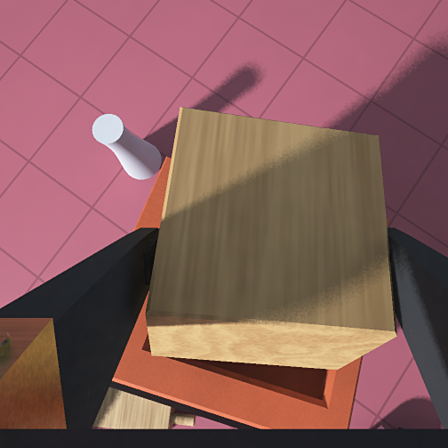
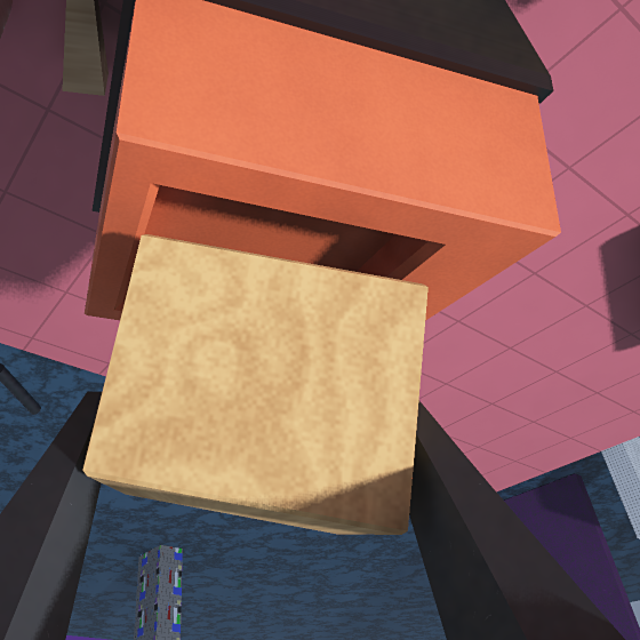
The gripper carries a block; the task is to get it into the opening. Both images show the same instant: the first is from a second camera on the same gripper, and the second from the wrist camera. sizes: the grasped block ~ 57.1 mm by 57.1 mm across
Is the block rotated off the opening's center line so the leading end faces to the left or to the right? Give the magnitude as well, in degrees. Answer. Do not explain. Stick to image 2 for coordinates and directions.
right, 7°
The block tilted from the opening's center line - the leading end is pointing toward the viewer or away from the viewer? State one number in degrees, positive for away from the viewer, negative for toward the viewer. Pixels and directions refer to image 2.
-3
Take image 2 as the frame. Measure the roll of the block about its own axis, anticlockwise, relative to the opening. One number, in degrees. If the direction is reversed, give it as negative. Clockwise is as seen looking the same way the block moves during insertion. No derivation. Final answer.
13
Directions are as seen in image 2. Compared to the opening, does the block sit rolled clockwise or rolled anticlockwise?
anticlockwise
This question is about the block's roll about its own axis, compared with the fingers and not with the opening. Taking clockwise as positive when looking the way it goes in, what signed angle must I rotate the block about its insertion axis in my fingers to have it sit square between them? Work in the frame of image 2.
-2°
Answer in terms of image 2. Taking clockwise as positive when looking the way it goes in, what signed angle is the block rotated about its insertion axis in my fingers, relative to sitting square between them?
2°
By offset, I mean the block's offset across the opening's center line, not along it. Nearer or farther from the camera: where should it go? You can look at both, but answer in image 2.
nearer
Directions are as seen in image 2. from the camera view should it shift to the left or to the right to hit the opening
to the left
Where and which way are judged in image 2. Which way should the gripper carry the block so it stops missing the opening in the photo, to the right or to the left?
It should carry it to the left.
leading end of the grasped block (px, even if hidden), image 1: (251, 274)
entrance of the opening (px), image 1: (261, 286)
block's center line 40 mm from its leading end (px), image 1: (274, 223)
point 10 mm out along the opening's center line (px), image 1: (262, 278)
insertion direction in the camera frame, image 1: [-0.05, 0.44, 0.90]
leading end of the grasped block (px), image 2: (270, 307)
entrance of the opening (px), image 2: (257, 281)
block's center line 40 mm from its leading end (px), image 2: (241, 474)
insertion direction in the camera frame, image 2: [0.05, -0.93, 0.38]
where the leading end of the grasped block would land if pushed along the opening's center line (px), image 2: (270, 287)
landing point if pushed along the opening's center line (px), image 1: (251, 278)
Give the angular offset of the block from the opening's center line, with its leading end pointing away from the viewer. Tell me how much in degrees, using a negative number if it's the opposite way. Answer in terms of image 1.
-4
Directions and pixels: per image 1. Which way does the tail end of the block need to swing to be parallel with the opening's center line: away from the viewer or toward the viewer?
toward
